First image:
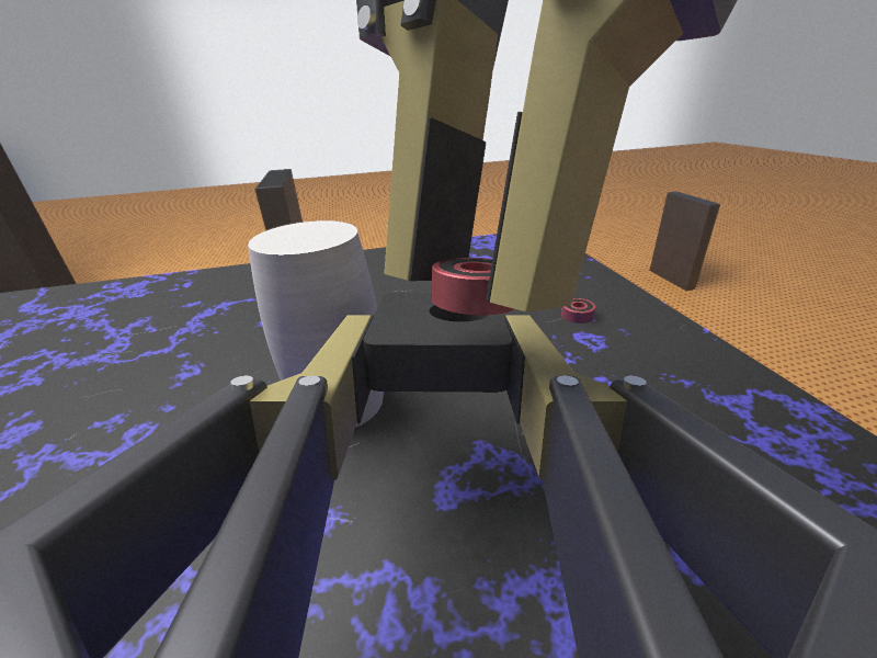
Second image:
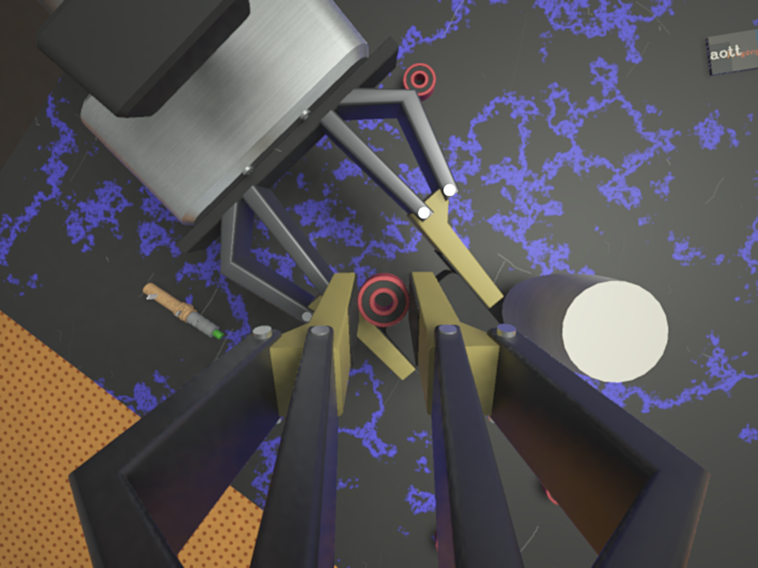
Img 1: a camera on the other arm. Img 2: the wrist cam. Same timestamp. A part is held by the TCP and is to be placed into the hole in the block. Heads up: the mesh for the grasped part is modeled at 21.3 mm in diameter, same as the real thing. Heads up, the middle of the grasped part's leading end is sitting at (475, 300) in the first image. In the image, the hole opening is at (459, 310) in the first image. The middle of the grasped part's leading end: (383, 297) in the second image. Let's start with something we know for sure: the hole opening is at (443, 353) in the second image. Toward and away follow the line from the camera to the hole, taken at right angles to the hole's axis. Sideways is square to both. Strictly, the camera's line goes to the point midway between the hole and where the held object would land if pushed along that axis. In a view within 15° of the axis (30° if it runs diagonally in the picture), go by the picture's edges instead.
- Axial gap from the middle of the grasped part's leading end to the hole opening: 18 mm
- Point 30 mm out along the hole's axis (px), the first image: (461, 225)
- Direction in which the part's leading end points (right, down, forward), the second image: [0.01, -0.18, 0.98]
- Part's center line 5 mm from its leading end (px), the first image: (476, 280)
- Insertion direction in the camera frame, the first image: [0.00, 0.92, 0.38]
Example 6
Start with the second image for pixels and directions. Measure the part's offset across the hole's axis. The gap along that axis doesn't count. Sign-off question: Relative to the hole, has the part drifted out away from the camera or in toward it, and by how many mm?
In toward the camera, 40 mm
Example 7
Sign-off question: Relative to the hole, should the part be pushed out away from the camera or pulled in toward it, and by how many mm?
Out away from the camera, 40 mm
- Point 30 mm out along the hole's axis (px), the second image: (457, 378)
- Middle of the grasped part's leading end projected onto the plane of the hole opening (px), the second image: (383, 289)
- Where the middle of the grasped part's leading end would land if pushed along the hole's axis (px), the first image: (472, 368)
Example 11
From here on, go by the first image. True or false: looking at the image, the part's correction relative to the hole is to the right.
False
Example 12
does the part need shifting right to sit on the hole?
no
